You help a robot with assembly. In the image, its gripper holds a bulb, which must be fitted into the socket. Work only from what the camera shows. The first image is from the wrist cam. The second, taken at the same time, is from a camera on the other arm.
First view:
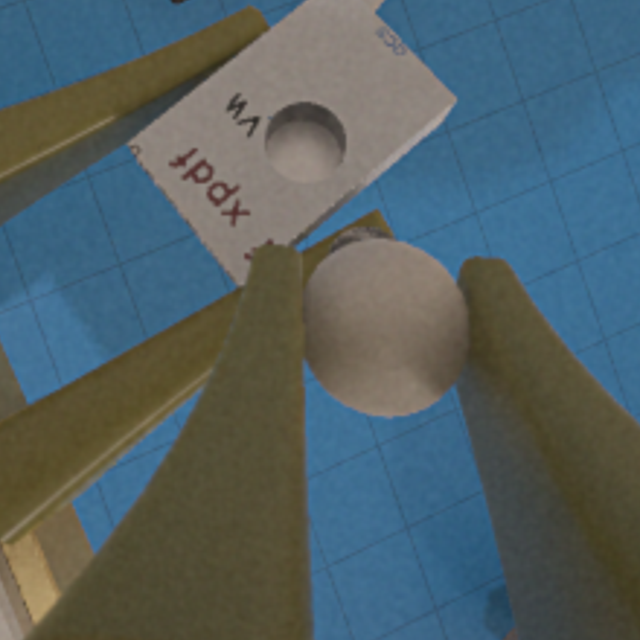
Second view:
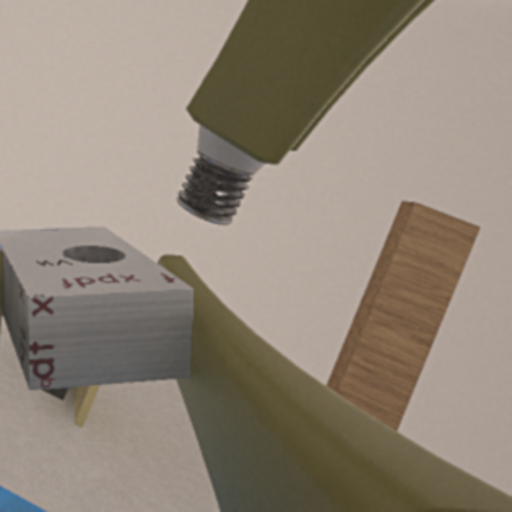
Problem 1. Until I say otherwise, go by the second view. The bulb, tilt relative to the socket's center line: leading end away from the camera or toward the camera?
away

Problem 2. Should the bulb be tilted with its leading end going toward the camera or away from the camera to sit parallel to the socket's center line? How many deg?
toward, 8.2°

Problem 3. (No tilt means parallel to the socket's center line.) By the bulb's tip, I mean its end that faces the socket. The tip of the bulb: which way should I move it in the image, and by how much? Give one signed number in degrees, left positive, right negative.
-20.9°

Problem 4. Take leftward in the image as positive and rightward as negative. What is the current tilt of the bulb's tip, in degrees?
20.9°

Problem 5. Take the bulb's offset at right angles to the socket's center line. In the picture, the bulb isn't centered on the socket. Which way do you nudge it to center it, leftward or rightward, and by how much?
Leftward, 22 mm

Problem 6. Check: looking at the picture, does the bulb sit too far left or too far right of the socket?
Too far right
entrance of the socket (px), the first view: (305, 141)
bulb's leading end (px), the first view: (365, 264)
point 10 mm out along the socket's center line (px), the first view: (307, 127)
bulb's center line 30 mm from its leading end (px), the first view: (386, 341)
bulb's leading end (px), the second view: (202, 211)
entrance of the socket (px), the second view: (93, 253)
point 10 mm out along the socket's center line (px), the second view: (93, 208)
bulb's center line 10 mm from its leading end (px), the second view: (222, 168)
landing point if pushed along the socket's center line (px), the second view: (202, 259)
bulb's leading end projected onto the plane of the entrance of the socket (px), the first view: (359, 271)
